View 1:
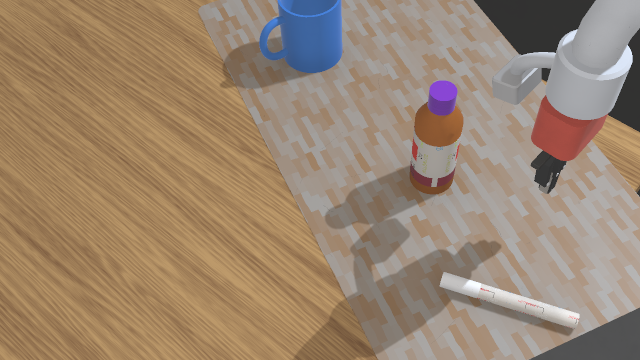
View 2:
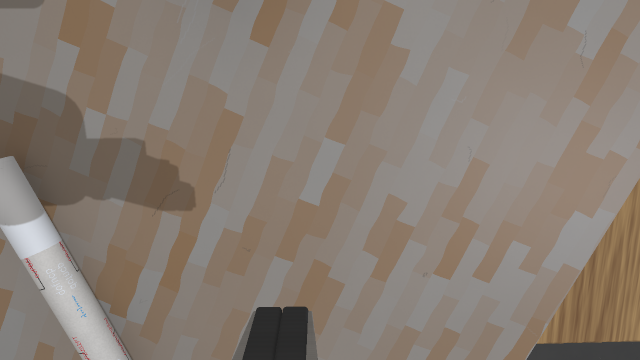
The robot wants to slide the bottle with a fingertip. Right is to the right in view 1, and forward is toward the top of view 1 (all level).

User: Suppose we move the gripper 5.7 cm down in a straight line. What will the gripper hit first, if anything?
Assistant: Nothing
